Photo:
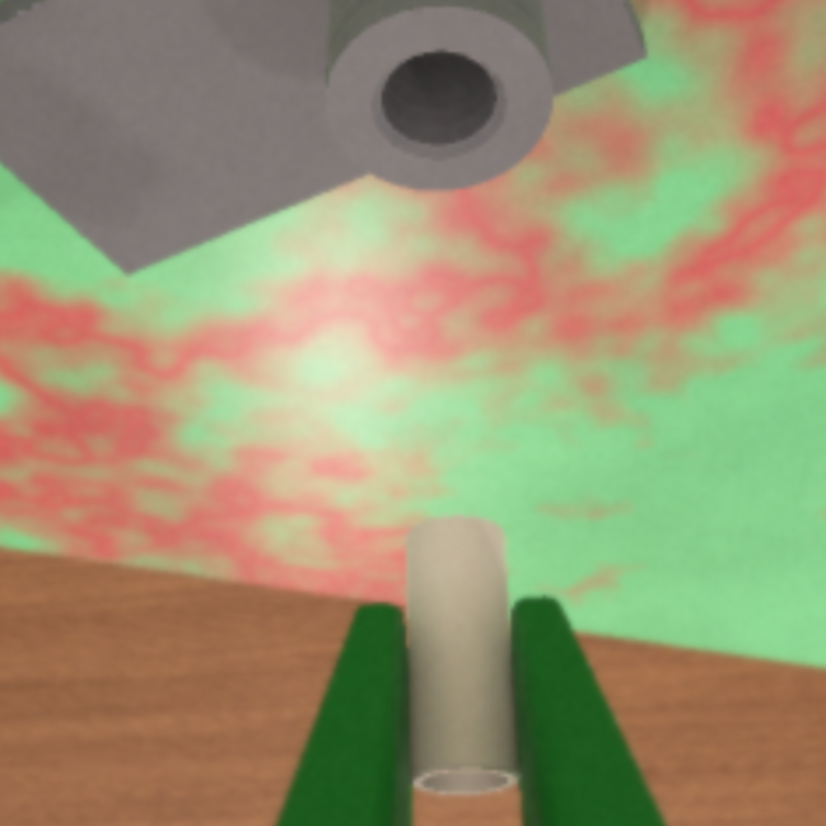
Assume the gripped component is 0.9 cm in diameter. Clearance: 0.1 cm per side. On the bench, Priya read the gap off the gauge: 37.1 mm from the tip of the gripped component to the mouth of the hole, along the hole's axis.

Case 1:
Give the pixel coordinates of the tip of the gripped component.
[455, 538]
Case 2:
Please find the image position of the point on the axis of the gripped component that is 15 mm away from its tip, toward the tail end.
[461, 698]
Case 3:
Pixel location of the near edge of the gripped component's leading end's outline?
[454, 515]
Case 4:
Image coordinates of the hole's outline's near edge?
[437, 58]
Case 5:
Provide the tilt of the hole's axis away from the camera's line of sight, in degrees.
40
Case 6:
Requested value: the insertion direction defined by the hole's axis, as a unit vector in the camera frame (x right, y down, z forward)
[-0.02, -0.86, 0.52]
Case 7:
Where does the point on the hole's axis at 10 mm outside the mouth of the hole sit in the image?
[442, 182]
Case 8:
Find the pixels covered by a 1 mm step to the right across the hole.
10.6
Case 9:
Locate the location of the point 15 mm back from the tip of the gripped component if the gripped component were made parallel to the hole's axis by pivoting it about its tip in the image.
[461, 695]
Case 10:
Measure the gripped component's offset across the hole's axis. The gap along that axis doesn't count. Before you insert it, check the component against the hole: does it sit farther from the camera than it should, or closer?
Farther
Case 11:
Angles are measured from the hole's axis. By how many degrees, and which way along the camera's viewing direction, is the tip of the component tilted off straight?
2° toward the camera
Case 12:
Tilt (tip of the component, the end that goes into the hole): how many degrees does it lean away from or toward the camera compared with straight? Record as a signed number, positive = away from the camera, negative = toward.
-2°
